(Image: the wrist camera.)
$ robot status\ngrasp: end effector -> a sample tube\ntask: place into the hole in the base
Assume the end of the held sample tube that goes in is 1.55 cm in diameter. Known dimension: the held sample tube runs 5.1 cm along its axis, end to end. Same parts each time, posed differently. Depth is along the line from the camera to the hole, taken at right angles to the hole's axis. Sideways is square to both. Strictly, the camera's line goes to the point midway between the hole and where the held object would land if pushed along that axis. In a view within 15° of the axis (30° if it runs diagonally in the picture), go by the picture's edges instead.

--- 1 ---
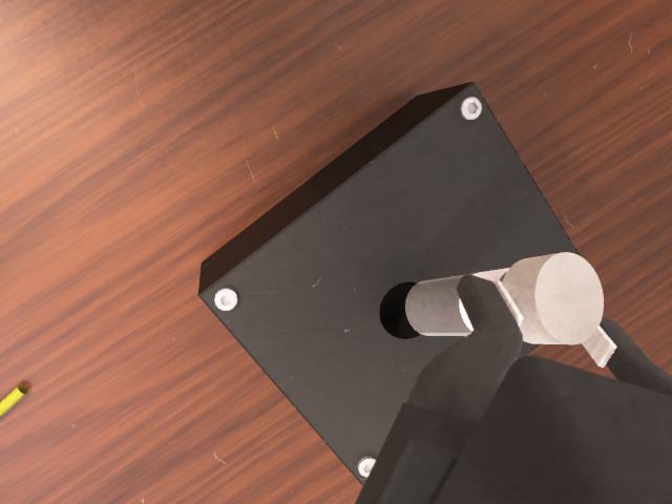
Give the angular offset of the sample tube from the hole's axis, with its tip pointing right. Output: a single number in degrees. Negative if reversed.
-14

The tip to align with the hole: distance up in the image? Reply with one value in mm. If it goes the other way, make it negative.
-4.1

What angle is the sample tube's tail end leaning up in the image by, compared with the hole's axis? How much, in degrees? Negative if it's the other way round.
17
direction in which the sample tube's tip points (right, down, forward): [-0.41, 0.11, 0.90]
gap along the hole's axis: 12.2 mm

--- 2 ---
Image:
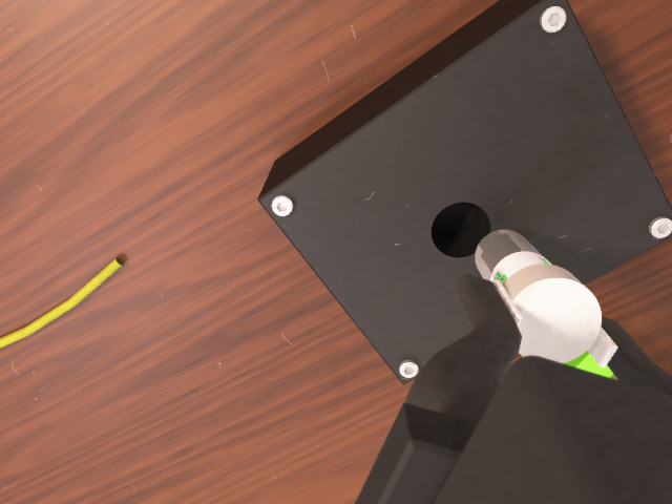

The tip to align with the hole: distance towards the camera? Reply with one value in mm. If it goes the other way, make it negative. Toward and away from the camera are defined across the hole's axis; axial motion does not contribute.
7.6

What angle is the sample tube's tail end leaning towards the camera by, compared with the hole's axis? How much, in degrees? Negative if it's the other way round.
9
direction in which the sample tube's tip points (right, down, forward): [0.08, -0.27, 0.96]
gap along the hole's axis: 12.1 mm

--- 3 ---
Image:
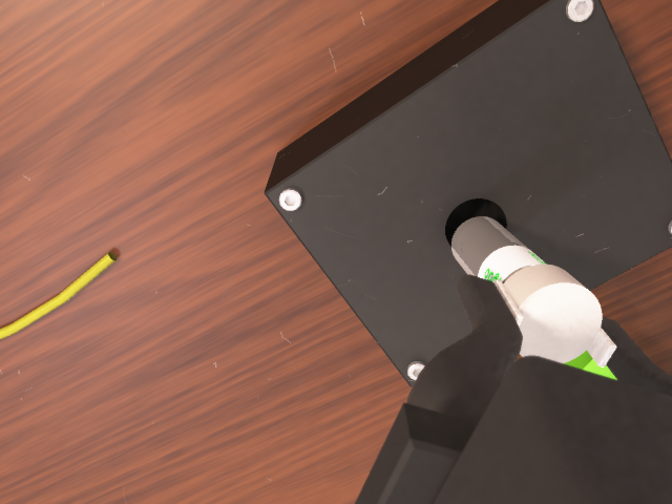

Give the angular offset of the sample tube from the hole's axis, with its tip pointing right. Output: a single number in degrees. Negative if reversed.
-4

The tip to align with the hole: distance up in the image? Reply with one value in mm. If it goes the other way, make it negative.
1.9

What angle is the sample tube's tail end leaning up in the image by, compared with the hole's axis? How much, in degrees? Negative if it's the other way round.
3
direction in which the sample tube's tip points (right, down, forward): [-0.07, -0.36, 0.93]
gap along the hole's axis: 5.9 mm

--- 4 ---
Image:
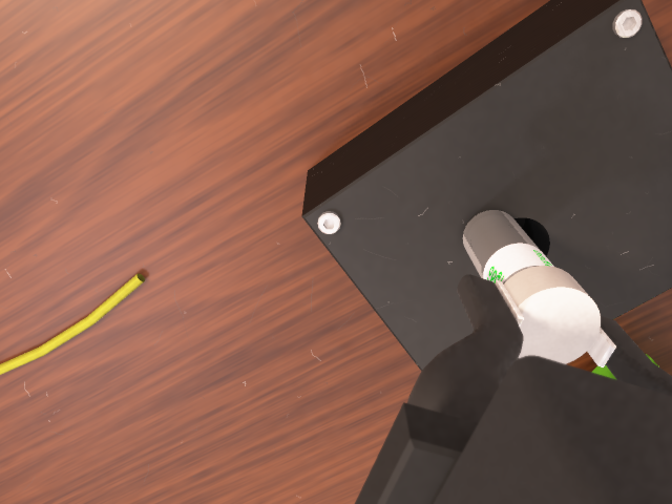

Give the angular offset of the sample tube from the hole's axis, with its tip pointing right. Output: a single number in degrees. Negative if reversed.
0

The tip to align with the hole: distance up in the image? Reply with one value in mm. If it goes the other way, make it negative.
-3.9

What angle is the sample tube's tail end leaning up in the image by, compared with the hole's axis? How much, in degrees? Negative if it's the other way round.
0
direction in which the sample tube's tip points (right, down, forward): [0.00, -0.41, 0.91]
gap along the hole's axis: 0.1 mm

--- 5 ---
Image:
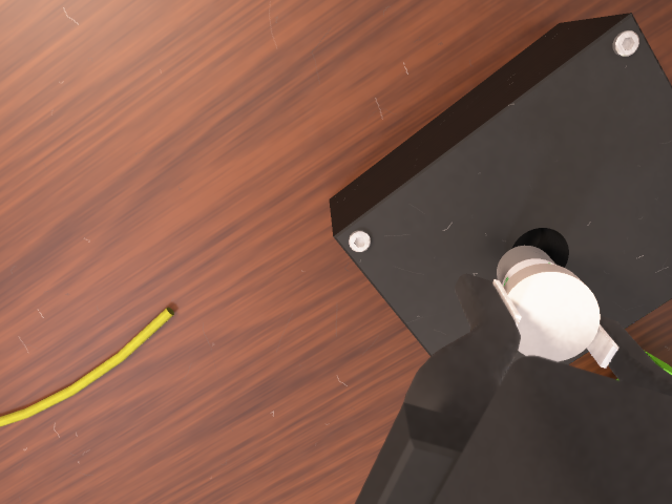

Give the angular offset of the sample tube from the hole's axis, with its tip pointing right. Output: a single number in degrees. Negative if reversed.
14

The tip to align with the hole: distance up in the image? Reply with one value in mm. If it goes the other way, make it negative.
1.5

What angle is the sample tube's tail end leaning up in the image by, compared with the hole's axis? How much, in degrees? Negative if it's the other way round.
9
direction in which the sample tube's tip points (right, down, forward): [0.22, -0.16, 0.96]
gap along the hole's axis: 9.1 mm

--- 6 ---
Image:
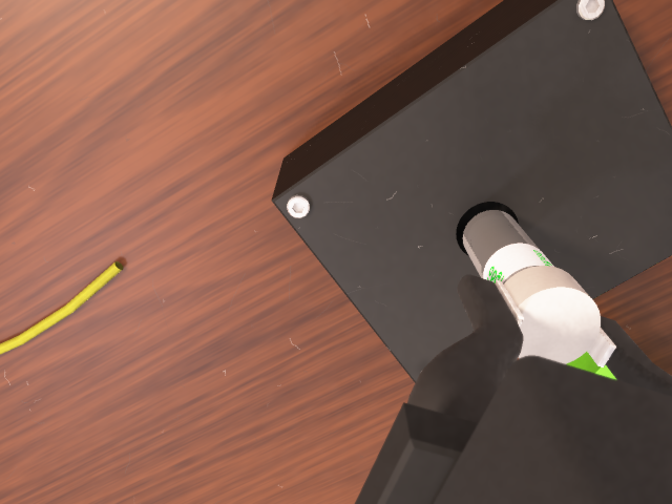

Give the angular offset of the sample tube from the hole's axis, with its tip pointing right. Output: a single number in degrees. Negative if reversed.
0

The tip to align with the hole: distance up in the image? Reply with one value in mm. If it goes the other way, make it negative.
0.0

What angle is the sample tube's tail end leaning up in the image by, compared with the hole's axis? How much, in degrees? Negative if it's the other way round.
0
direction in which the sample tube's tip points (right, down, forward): [0.00, -0.41, 0.91]
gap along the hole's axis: 2.6 mm

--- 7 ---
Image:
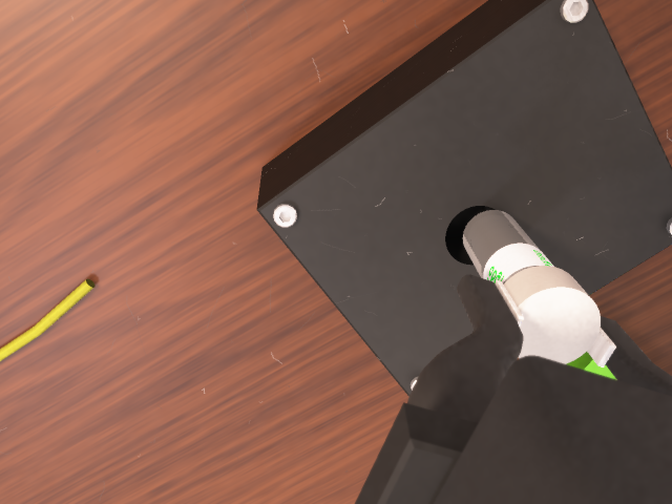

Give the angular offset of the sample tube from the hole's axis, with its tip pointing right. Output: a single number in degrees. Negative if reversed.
4

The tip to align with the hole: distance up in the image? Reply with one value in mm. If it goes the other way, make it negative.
-0.6

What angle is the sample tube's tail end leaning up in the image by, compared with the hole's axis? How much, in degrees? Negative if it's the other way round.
-1
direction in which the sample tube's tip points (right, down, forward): [0.00, -0.41, 0.91]
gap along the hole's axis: 1.0 mm

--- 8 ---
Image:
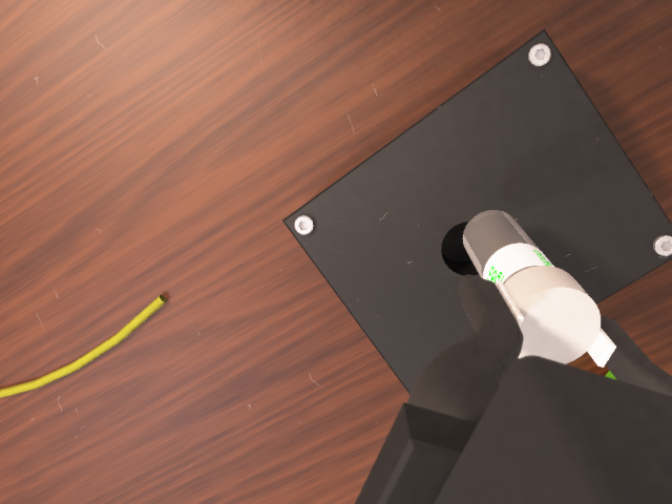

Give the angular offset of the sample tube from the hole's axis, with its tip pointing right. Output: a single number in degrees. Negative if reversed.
-7

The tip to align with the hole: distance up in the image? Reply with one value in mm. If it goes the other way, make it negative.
-8.4

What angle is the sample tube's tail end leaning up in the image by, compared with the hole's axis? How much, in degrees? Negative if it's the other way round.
-12
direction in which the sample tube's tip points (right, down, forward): [0.00, -0.41, 0.91]

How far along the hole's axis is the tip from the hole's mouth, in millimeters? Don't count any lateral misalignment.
Hard to tell when looking along the axis: roughly 8 to 28 mm. A look from the side would settle it.
